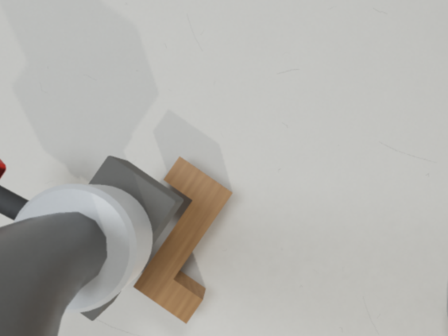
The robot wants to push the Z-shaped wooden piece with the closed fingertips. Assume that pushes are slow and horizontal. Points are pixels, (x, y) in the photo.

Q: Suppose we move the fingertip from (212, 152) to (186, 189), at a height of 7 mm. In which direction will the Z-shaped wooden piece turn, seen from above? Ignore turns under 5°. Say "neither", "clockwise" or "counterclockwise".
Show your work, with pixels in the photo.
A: In the photo, it goes mostly down.
The center of mass is at (185, 237).
The push's line passes left of the center of mass.
Pushing down, left of the center of mass, turns it counterclockwise.
Answer: counterclockwise
